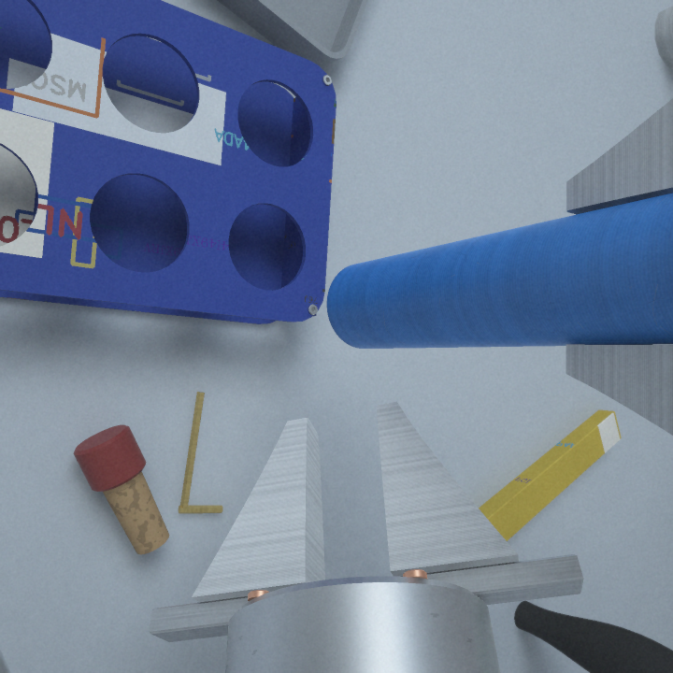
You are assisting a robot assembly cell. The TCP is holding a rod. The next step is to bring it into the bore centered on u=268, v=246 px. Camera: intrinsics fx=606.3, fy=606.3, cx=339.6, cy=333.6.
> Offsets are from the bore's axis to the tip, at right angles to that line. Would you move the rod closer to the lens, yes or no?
Yes

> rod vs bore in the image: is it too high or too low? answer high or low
low

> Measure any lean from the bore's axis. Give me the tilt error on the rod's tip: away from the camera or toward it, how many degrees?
Away from the camera, 2°

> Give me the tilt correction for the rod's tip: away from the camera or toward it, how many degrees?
Toward the camera, 2°

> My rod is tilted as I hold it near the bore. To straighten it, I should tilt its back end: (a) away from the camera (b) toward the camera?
a
